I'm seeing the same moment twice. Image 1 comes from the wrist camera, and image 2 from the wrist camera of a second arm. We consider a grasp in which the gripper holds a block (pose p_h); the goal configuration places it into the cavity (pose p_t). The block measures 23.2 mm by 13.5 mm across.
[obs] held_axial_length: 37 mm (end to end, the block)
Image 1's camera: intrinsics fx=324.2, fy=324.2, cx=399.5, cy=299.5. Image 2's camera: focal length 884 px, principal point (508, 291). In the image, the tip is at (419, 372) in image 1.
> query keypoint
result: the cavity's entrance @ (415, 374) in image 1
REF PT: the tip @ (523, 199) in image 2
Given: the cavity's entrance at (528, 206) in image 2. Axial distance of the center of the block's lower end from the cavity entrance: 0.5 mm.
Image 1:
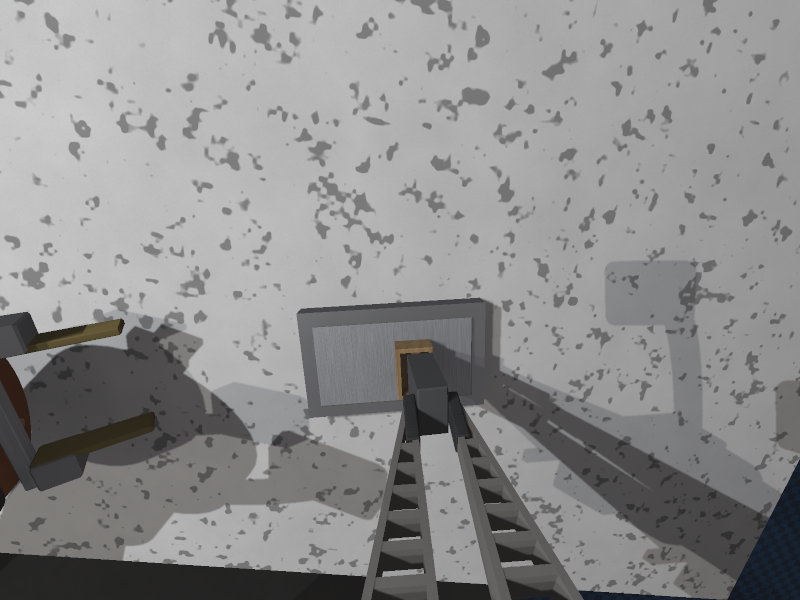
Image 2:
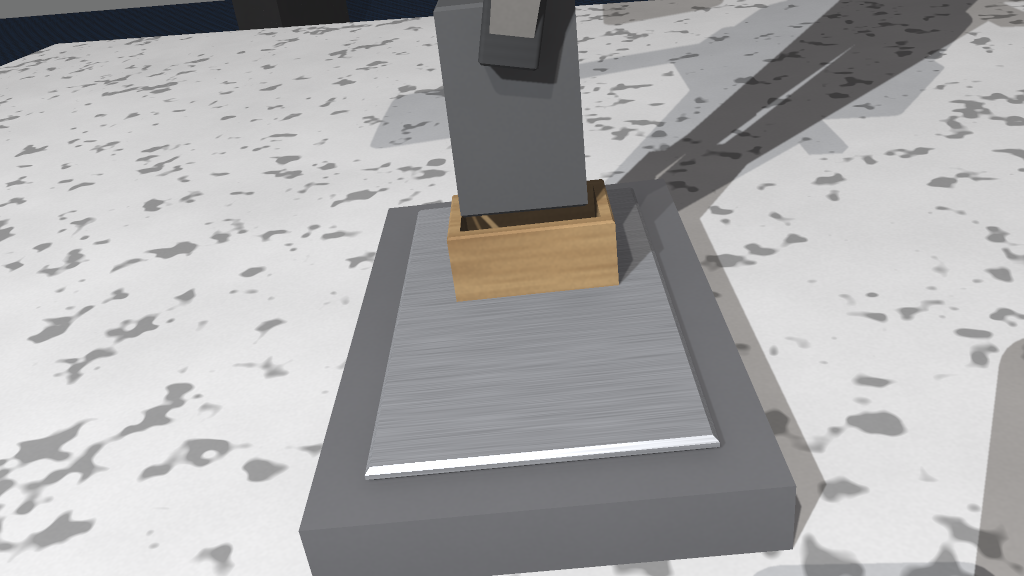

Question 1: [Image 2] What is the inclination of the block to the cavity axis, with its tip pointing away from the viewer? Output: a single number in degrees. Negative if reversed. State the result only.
-2

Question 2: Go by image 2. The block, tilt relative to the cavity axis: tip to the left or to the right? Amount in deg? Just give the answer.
left, 1 degree

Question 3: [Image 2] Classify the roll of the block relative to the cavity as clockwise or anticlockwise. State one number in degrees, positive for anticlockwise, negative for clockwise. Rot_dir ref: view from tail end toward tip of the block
0

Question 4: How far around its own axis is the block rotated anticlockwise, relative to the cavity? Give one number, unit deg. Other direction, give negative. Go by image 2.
0

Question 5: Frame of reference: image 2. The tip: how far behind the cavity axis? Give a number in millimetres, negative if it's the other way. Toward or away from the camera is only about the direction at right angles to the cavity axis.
2.5

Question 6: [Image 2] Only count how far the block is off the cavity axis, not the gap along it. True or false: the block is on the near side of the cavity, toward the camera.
False
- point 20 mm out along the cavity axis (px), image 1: (419, 392)
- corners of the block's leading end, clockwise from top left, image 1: (407, 355), (430, 353), (431, 389), (409, 392)
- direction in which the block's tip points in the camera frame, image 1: [-0.10, -0.24, 0.96]
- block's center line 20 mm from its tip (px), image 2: (513, 94)
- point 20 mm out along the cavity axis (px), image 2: (517, 102)
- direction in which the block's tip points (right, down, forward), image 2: [0.10, 0.89, 0.45]
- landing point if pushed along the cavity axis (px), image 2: (524, 202)
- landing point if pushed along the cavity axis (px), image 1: (419, 372)
